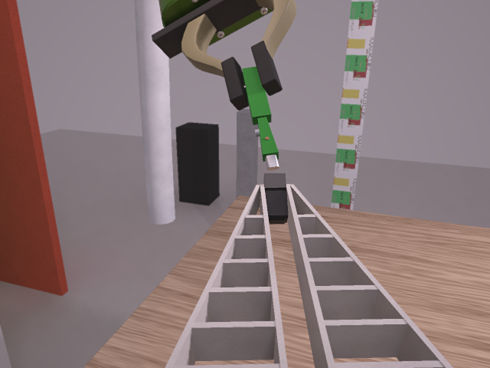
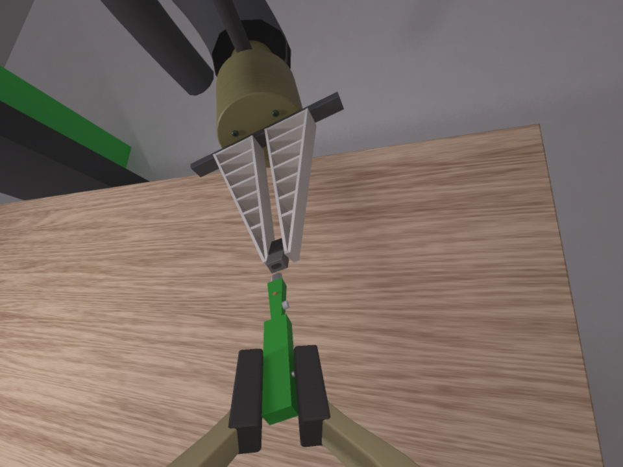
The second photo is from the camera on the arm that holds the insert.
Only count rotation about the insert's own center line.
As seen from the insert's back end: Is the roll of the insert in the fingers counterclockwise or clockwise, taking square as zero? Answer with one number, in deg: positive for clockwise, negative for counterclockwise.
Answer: -23
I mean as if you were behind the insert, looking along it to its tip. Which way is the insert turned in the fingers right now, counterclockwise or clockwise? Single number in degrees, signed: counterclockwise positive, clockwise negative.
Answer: 23
